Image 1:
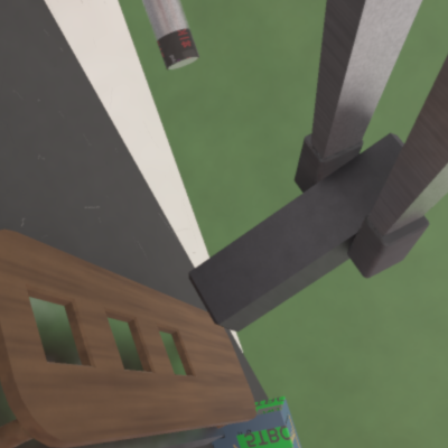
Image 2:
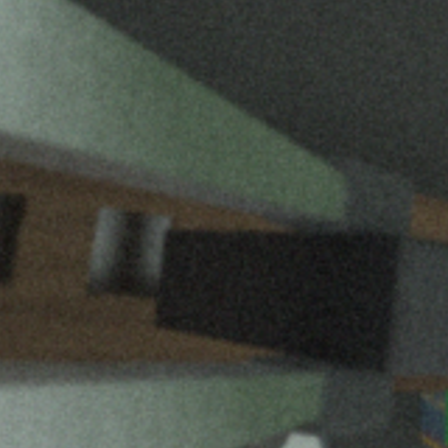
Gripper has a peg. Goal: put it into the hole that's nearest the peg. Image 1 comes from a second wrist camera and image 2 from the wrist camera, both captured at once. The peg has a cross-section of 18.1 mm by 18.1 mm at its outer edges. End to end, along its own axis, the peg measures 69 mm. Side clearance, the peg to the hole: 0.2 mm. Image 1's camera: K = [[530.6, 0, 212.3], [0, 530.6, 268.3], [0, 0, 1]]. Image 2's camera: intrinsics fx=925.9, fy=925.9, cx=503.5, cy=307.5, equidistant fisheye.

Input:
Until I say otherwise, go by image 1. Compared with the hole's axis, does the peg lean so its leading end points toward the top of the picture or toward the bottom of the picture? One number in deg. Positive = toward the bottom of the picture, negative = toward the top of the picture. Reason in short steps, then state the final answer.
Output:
Leading end at (210, 305)
50 mm back along its center line: (354, 208)
If it were straight, that would be at (366, 227)
The difference has a component of 22.3 px toward the top of the picture
At about 3.57 px/mm, that's 22.3 / 3.57 = 6.2 mm
Its back end leans asin(6.2 / 50) = 7° that way, so its leading end points toward the bottom of the picture
Answer: +7
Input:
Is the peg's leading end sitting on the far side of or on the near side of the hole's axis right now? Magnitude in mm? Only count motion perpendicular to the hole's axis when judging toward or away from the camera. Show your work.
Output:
Image 1: leading end at (210, 305), hole at (130, 341)
Image 2: leading end at (197, 282), hole at (132, 255)
Let g be the gap along the axis, d the offset away from image 1's camera, and s the offset downward in image 1
s ≈ 1.1 mm
In image 1 it looks 25.7 mm out along the axis: 0.92 g + 0.4 d = 25.7
In image 2 it looks 13.5 mm out along the axis: 0.43 g + 0.78 d + 0.46 s = 13.5
Solving: g = 27.2 mm, d = 1.7 mm
Answer: far side, 1.7 mm
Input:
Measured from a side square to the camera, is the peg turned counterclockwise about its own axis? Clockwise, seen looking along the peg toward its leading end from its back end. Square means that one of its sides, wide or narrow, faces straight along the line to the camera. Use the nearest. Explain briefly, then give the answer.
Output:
Across its leading end, its midline runs from (198, 283) to (223, 327)
Square to the camera, that would run from (196, 283) to (225, 327)
So it's rolled about 19° clockwise
Answer: no
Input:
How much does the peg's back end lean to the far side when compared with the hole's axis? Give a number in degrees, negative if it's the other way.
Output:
+2
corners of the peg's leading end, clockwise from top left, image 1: (188, 278), (207, 288), (231, 330), (214, 323)
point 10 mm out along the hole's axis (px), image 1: (158, 327)
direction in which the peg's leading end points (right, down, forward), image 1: [-0.81, 0.56, 0.16]
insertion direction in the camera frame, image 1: [-0.87, 0.45, 0.21]
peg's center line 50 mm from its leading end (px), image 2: (359, 300)
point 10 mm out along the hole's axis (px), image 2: (151, 263)
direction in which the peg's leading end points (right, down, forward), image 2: [-0.74, -0.07, 0.67]
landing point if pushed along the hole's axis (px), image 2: (140, 259)
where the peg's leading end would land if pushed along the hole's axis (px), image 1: (134, 343)
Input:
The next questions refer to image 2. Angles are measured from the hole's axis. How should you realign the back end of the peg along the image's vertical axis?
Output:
Tilt it down
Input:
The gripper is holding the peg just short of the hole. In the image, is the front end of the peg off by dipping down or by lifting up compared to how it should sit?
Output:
down
